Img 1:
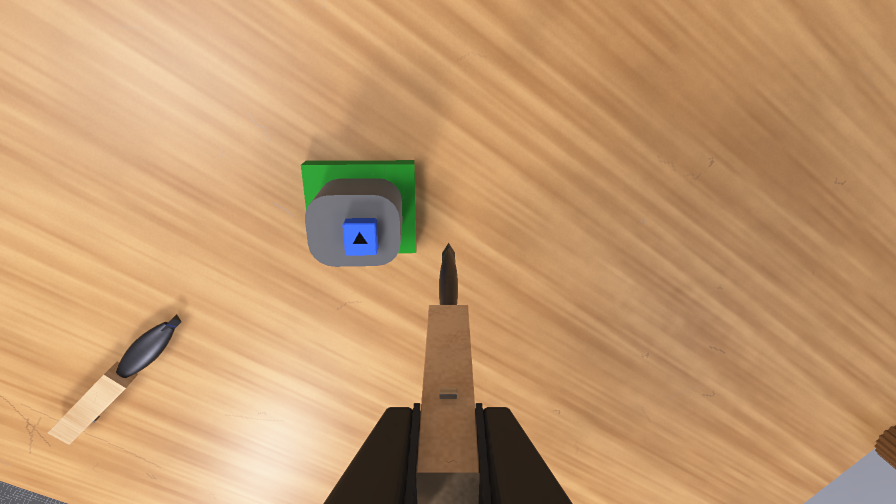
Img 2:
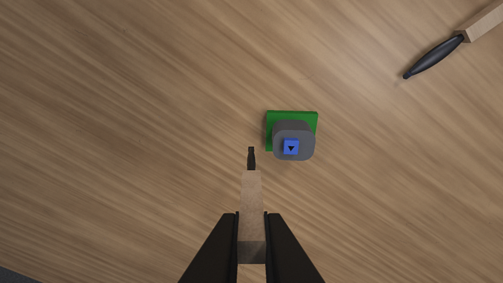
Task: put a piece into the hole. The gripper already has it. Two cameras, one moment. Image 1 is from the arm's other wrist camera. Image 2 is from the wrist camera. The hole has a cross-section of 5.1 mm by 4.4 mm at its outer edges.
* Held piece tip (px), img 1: (448, 248)
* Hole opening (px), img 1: (360, 239)
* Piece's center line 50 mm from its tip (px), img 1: (448, 347)
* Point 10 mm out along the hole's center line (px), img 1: (356, 251)
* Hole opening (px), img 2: (291, 147)
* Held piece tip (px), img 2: (251, 148)
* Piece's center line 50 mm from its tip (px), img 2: (251, 189)
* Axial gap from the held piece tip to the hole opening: 5.5 mm
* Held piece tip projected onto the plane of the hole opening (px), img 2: (251, 144)
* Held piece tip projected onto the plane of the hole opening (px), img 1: (447, 242)
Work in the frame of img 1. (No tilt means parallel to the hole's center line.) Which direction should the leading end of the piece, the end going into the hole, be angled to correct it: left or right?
left
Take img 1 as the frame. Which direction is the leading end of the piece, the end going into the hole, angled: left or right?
right
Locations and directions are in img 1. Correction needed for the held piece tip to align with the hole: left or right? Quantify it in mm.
Left, 28.8 mm
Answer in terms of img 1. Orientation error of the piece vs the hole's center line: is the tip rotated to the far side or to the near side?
Near side
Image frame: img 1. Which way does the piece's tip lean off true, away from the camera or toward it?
Toward
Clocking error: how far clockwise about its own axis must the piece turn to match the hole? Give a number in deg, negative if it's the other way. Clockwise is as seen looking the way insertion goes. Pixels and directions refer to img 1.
1
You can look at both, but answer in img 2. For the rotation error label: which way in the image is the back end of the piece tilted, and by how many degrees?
Right, 4°
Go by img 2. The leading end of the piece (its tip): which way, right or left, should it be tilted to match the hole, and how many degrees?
Right, 4°
